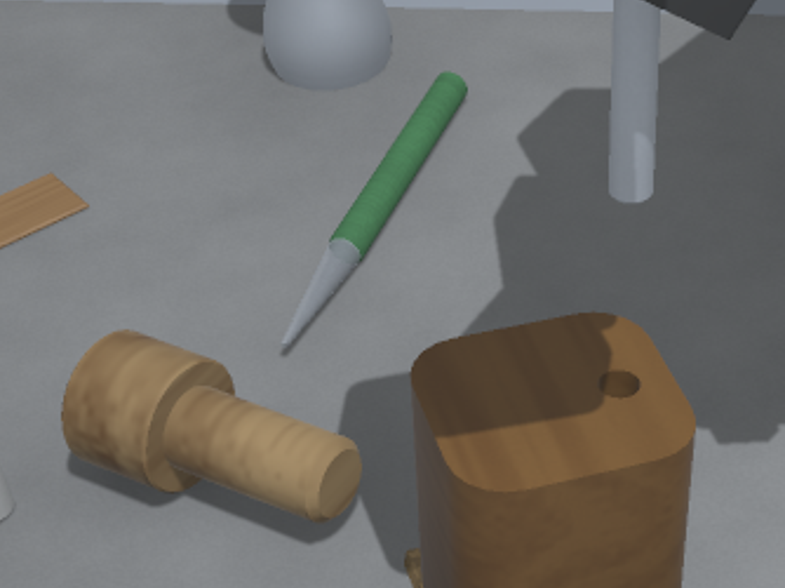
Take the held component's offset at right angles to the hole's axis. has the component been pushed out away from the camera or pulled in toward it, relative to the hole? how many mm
pushed out away from the camera, 3.0 mm
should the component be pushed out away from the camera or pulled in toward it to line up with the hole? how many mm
pulled in toward the camera, 3.0 mm
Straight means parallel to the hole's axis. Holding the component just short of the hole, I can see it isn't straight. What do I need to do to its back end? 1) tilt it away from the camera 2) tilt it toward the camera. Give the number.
2
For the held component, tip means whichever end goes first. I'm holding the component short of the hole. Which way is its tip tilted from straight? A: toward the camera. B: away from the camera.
A
